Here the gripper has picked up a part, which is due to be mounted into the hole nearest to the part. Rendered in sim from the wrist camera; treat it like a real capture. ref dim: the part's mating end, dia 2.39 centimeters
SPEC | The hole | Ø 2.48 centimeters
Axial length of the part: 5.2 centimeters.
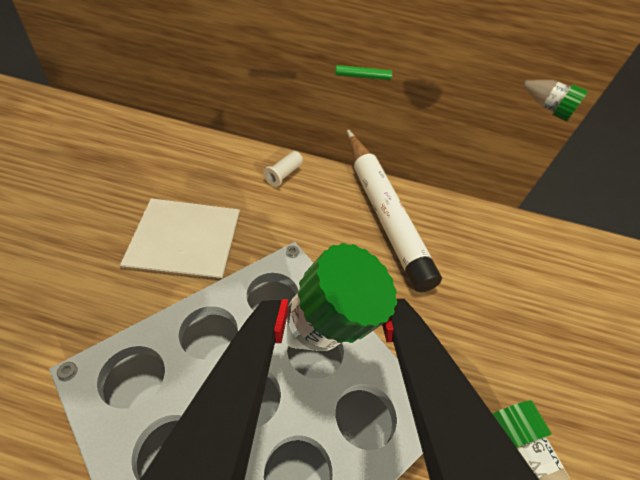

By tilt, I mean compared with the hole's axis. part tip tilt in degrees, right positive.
-20
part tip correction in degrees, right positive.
20
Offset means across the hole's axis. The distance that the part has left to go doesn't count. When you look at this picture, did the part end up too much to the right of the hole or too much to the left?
left
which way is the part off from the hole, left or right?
left
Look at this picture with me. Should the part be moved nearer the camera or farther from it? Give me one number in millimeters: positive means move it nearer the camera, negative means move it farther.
-2.5 mm
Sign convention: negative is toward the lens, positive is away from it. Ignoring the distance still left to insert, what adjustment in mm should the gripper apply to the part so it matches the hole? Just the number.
2.5
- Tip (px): [292, 341]
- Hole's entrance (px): [315, 349]
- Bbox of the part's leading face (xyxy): [286, 334, 299, 348]
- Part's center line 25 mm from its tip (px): [320, 316]
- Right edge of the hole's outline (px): [343, 356]
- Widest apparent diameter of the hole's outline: 57 px
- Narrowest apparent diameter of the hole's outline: 54 px
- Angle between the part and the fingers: 60°
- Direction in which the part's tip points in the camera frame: [-0.46, 0.54, 0.70]
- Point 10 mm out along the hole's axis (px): [318, 340]
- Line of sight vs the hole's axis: 24°
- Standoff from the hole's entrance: 9.3 mm
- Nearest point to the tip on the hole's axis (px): [318, 340]
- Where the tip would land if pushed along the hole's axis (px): [291, 350]
